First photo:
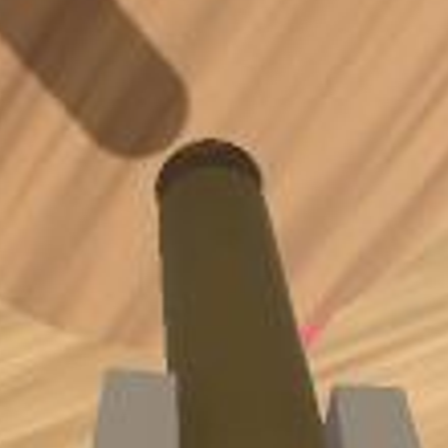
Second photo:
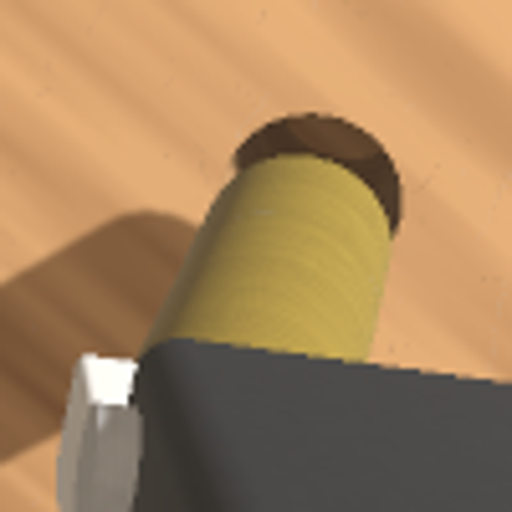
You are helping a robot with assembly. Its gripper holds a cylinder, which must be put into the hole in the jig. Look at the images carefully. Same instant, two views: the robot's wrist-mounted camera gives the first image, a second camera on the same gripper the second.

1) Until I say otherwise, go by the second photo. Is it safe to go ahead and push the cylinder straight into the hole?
Yes. It's lined up and straight, so slide it straight in.
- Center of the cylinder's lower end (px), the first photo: [213, 219]
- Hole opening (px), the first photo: [209, 191]
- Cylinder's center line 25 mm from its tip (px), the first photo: [223, 287]
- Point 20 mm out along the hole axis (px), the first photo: [216, 238]
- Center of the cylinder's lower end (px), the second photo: [295, 247]
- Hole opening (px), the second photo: [309, 203]
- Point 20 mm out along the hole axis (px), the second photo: [283, 277]
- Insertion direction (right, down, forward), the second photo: [0.26, -0.48, 0.84]
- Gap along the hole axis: 12 mm
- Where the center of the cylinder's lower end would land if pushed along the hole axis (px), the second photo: [310, 203]
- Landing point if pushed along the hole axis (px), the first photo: [209, 191]
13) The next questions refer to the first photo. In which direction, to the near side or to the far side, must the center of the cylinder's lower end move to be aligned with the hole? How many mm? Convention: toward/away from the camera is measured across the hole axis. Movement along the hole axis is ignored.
0 mm
